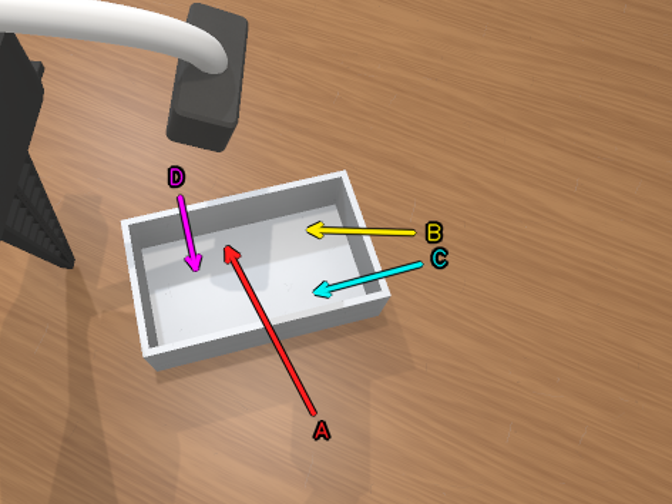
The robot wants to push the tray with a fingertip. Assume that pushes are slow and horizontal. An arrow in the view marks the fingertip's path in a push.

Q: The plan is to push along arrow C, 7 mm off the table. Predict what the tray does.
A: It slides, and turns clockwise by about 10° (seen from above).
